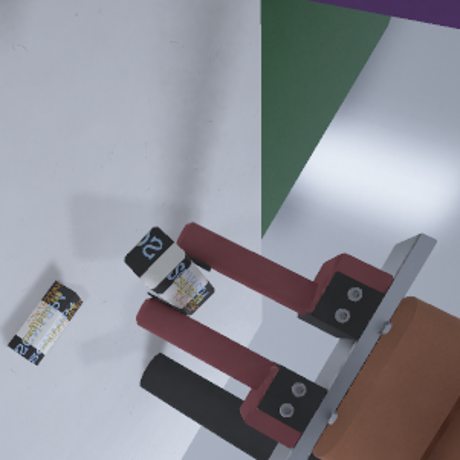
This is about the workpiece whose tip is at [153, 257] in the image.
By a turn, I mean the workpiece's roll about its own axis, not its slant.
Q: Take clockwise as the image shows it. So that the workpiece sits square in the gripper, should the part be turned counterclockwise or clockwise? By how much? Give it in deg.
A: Counterclockwise, 17°
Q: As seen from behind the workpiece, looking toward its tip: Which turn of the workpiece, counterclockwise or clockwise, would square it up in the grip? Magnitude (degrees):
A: Clockwise, 17°
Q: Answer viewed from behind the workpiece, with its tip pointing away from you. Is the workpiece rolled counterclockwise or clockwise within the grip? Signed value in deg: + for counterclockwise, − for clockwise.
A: 17
